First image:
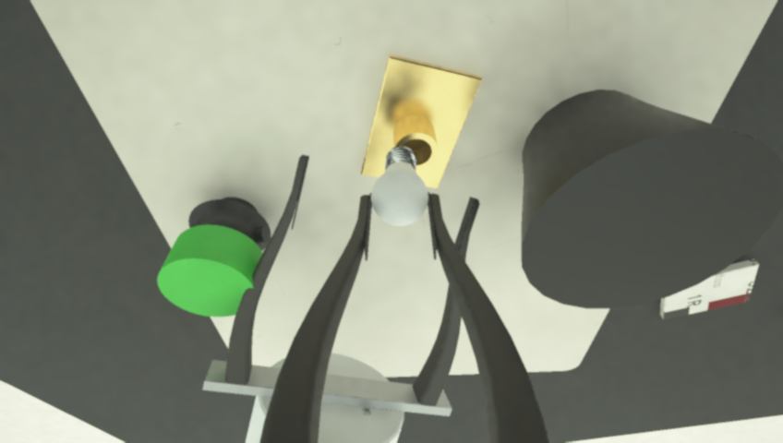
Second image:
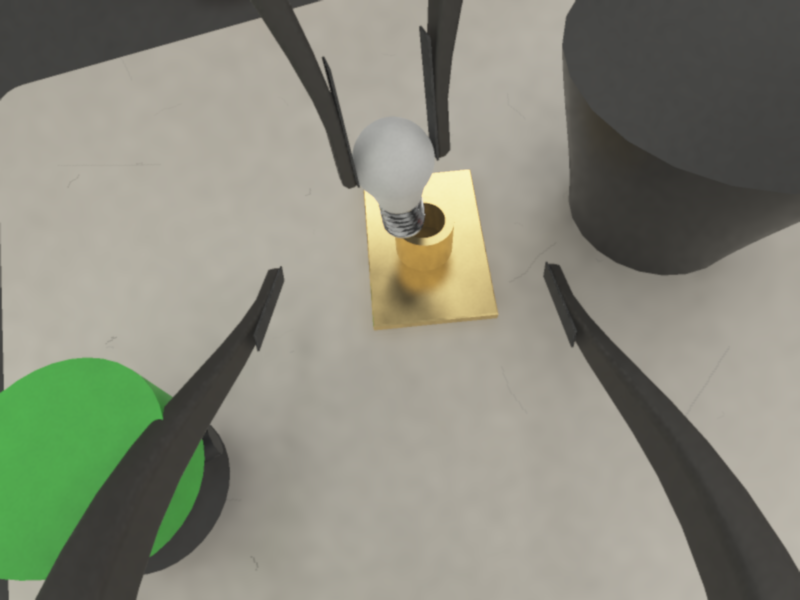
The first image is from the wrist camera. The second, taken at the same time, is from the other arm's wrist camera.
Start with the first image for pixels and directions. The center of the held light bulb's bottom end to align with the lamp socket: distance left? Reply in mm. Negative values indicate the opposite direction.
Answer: -7.2
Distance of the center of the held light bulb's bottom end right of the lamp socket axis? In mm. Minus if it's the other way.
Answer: -7.2
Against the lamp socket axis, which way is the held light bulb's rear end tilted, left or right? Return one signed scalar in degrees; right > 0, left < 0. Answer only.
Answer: -3
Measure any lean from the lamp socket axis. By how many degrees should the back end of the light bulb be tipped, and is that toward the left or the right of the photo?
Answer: 3°, toward the right.
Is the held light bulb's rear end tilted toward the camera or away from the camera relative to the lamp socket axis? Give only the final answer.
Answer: Toward
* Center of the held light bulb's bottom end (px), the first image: [400, 158]
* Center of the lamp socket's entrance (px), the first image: [416, 152]
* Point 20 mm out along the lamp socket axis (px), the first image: [419, 178]
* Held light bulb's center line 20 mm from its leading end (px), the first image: [400, 184]
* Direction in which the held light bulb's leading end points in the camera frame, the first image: [0.04, -0.65, 0.75]
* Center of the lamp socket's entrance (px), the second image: [423, 220]
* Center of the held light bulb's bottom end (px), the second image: [403, 221]
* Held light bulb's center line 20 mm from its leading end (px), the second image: [396, 181]
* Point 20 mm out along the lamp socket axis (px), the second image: [423, 180]
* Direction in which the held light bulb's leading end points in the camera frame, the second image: [0.11, 0.46, 0.88]
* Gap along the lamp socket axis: 3.5 mm
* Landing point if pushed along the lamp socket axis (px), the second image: [404, 228]
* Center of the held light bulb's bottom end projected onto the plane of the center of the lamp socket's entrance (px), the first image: [400, 154]
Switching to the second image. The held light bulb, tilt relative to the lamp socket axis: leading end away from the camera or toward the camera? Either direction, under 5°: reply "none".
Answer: none
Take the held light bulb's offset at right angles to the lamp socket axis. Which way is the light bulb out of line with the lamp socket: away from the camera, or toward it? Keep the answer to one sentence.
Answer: It is out of line toward the camera.
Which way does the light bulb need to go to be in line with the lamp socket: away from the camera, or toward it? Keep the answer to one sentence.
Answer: It needs to go away from the camera.
